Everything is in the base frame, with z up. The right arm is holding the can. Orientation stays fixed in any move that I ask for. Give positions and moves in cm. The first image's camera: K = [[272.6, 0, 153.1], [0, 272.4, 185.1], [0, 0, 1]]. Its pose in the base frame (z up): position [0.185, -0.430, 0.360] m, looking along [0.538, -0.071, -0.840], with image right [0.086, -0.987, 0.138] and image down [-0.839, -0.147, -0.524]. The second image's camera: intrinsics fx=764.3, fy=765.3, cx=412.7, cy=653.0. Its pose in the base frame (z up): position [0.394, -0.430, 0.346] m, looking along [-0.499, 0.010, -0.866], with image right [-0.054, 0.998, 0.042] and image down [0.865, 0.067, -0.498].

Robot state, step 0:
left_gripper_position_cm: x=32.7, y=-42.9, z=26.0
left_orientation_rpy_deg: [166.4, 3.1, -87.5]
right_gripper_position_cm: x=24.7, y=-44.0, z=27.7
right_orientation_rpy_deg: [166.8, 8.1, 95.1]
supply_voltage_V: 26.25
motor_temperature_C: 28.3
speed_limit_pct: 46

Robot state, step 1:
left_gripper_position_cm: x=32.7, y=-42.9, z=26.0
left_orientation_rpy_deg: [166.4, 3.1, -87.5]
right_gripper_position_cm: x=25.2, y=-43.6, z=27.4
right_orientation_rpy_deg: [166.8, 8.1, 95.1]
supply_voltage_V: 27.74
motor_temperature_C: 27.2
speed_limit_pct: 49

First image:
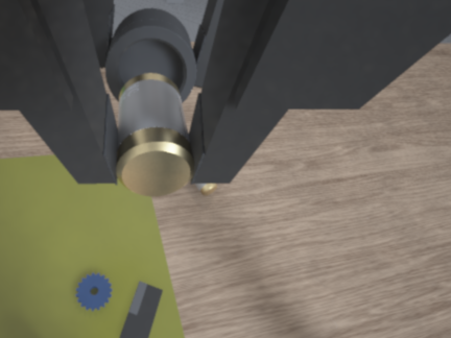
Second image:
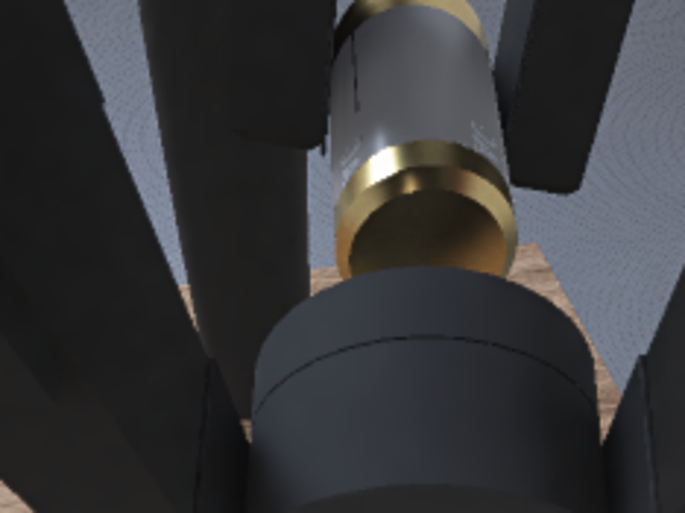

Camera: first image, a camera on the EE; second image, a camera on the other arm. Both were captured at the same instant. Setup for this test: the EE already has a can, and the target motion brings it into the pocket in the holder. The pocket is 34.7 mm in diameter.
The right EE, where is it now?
x=25.2, y=-43.6, z=27.4

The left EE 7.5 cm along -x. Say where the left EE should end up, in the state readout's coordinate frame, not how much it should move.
x=25.2, y=-42.9, z=26.0

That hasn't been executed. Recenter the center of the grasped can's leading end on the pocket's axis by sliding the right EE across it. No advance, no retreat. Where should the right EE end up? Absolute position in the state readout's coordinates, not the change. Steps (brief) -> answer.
Now at x=25.2, y=-43.6, z=27.4
Move by x=0.0, y=-0.1, z=0.0
x: 25.2 + 0.0 = 25.2
y: -43.6 - 0.1 = -43.7
z: 27.4 + 0.0 = 27.4
Answer: x=25.2, y=-43.7, z=27.4

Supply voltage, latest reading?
27.74 V

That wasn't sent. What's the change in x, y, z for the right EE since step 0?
x=0.5, y=0.4, z=-0.3
